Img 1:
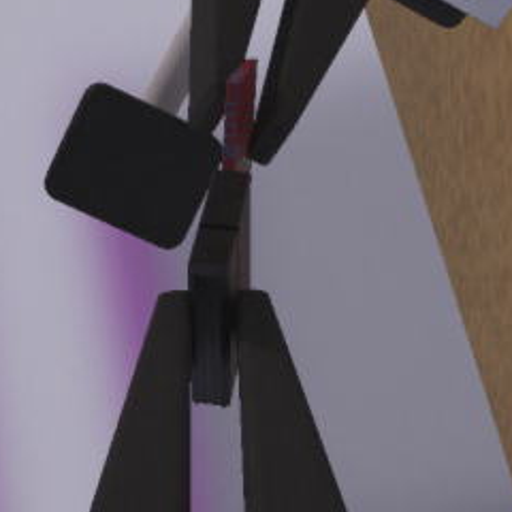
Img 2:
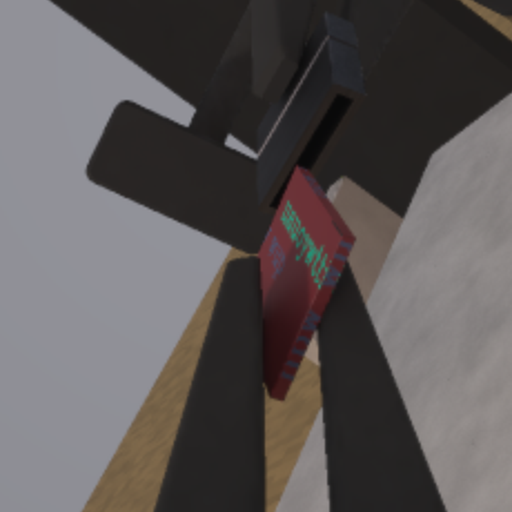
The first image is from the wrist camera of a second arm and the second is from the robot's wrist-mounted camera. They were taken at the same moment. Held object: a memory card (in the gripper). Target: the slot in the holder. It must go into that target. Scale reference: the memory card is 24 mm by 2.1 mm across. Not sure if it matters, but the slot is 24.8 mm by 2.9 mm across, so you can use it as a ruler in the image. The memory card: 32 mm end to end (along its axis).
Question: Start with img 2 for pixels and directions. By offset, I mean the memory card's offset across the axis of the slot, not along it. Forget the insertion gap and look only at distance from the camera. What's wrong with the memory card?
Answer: Too far from the camera.
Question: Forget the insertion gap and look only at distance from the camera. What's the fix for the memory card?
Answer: Move it toward the camera.
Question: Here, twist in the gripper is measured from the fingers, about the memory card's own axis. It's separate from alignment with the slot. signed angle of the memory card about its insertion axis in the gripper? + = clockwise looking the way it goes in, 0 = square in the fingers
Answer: +25.9°
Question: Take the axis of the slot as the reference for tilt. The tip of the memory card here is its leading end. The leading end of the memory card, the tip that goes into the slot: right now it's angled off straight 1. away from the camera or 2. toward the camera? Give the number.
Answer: 1
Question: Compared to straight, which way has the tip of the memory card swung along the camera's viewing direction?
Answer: Away from the camera
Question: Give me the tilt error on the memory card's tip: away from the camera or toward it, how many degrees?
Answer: Away from the camera, 20.0°
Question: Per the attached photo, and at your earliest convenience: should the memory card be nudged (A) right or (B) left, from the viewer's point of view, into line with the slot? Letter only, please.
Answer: A
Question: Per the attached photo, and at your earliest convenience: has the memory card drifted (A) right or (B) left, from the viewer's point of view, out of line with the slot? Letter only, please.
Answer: B
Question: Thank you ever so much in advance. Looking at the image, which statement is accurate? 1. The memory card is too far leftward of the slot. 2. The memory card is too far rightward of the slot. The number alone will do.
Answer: 1
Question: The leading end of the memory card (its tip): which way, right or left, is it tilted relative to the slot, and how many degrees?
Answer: Left, 9.4°
